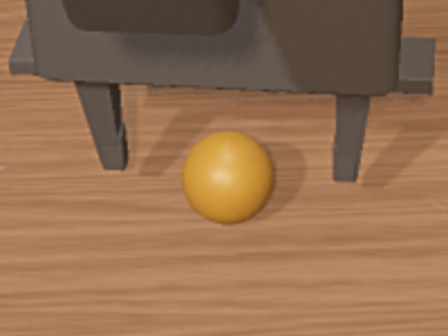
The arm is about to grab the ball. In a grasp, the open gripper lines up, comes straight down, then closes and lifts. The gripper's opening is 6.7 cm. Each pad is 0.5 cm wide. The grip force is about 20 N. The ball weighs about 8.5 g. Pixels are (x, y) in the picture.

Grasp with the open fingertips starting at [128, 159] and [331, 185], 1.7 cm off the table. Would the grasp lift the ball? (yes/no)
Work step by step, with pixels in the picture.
Way in: clear.
The fingers overlap it by 1.3 cm from their tips.
Width at the pads: 2.8 cm
Once gripped, the pads press on it about 10° from head-on.
Weight: about 8.5 g
Center of mass: [228, 177], 0.1 cm horizontally from the middle of where it's gripped
The pads can hold that.
Answer: yes
